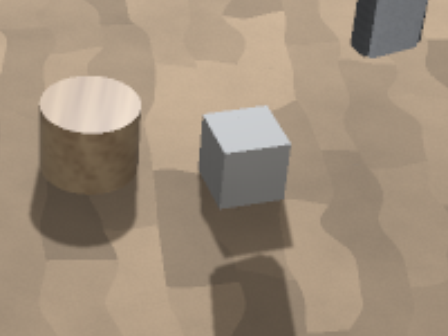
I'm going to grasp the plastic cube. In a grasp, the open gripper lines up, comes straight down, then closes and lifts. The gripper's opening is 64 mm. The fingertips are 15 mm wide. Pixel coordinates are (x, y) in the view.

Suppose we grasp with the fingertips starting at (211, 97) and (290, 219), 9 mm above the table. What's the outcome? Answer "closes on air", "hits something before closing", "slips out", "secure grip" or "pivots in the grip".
secure grip
